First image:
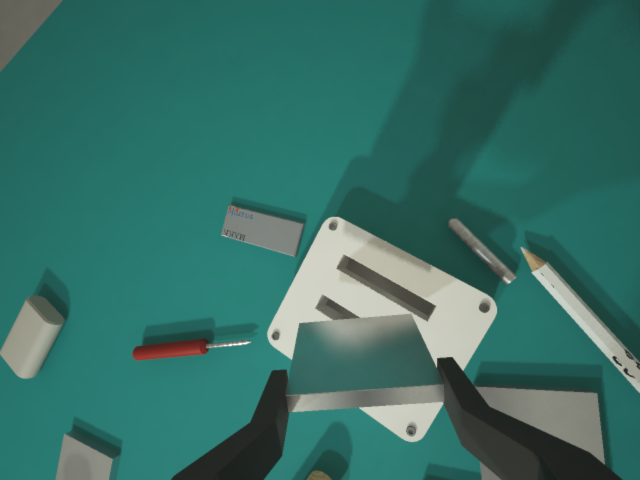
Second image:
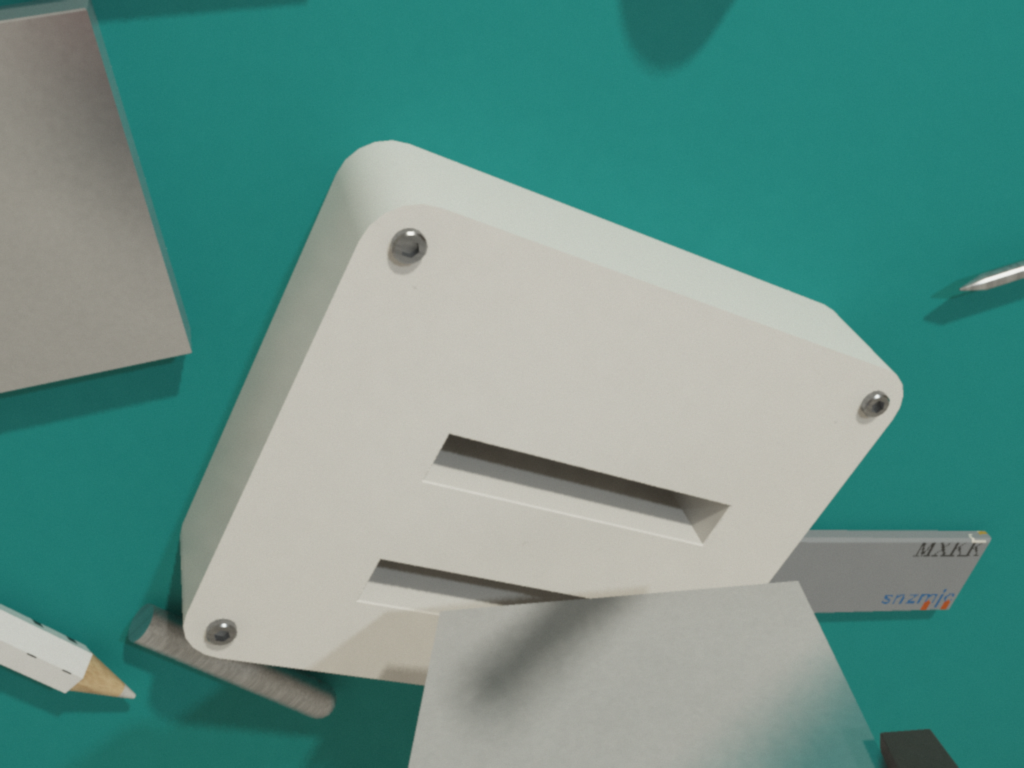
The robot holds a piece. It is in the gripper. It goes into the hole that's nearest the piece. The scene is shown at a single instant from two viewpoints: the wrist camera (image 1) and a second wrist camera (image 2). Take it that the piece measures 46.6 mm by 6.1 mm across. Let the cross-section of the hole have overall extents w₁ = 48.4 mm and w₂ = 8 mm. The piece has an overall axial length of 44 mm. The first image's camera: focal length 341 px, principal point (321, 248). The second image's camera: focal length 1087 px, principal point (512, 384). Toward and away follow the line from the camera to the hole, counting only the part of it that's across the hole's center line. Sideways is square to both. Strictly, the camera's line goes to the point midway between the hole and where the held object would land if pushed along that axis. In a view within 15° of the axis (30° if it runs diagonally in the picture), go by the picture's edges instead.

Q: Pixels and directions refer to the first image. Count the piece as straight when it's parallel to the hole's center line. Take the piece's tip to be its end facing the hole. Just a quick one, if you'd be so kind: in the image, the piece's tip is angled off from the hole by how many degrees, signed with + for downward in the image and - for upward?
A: -19°
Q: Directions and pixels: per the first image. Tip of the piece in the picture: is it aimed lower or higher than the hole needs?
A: higher
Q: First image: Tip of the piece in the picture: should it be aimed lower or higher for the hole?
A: lower
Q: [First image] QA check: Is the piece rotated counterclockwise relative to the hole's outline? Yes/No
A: Yes
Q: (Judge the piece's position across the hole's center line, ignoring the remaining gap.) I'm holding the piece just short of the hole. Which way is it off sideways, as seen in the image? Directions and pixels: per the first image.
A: Right.
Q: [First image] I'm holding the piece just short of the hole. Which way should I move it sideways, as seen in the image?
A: Left.
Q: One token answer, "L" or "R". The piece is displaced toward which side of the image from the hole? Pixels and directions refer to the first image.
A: R
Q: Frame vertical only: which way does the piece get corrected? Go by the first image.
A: Toward the bottom
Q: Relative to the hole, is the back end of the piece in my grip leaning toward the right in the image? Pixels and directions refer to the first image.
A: Yes
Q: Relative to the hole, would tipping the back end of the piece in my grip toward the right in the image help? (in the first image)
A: No
